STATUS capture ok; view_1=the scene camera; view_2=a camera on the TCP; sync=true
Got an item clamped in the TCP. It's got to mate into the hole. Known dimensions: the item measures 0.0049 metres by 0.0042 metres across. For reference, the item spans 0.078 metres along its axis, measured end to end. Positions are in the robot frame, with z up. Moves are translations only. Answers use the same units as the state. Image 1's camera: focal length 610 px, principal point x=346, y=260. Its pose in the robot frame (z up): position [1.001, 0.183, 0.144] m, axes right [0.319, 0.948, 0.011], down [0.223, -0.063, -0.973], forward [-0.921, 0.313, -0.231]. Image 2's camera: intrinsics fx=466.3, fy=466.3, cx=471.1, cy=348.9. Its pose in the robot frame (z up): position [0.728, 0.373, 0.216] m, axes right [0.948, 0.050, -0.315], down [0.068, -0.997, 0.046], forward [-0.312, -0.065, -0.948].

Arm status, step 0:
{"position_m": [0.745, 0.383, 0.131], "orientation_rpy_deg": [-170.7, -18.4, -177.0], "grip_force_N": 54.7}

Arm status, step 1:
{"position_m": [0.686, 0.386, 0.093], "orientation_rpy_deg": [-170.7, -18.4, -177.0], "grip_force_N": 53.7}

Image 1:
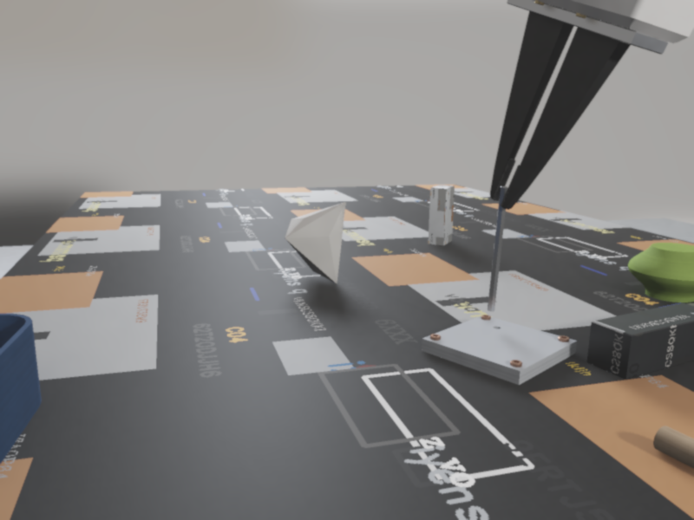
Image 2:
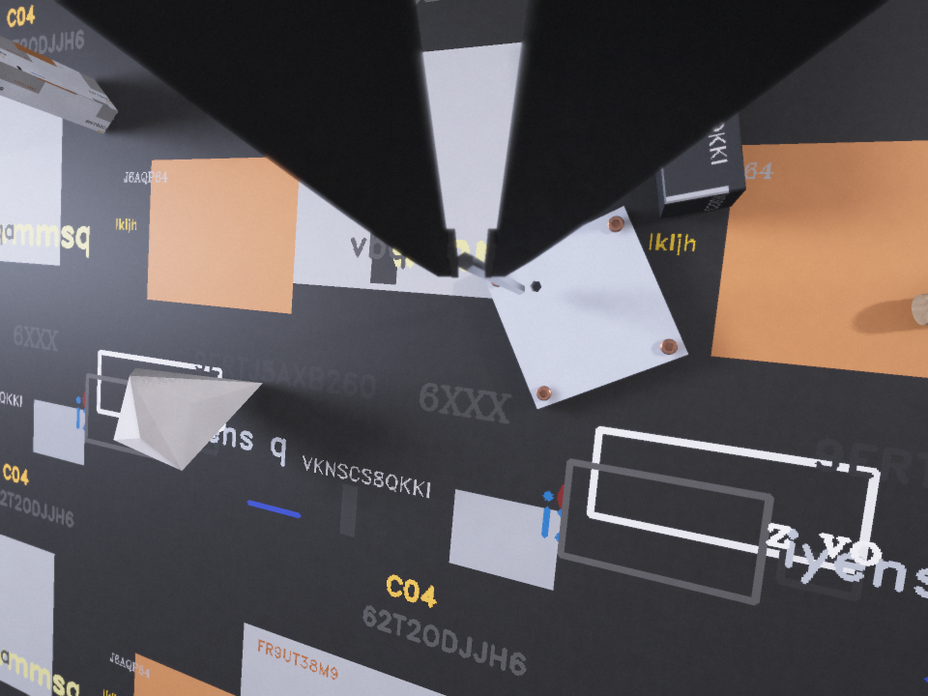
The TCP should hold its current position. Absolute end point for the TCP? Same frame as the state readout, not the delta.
[0.686, 0.386, 0.093]

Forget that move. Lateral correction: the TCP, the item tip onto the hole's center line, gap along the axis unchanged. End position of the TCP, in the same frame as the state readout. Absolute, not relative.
[0.691, 0.388, 0.093]

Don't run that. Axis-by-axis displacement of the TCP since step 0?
[-0.059, 0.003, -0.038]

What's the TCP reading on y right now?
0.386 m
